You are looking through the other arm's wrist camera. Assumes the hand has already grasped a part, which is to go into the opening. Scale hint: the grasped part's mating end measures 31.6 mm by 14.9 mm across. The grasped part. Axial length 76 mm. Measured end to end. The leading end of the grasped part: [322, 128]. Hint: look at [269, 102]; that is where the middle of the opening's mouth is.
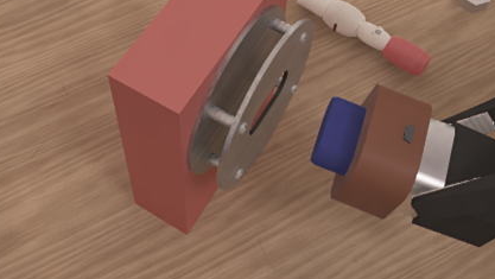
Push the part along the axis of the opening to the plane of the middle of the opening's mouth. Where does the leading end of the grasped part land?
[271, 102]
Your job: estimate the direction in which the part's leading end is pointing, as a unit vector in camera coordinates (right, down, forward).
[-0.93, -0.37, 0.08]
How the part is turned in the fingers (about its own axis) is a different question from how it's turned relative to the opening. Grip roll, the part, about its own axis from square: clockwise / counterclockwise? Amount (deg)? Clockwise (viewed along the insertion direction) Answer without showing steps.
22 degrees counterclockwise
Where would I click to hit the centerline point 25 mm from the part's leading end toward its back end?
[379, 151]
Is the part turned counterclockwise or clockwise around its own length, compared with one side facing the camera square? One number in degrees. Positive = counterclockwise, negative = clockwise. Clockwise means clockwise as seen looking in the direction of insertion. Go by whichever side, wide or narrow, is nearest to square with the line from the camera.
-29
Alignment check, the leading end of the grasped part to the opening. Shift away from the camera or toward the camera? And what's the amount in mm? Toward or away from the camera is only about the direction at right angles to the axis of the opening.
Unclear from this view: somewhere between 14 mm toward and 3 mm toward. I'd look again from closer, or from another side.
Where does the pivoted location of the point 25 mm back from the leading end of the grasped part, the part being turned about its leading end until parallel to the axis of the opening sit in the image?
[378, 157]
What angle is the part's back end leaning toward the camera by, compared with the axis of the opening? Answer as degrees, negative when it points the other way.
-13
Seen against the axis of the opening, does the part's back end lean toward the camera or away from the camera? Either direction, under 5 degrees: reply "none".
Away
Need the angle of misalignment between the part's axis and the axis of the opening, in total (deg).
14
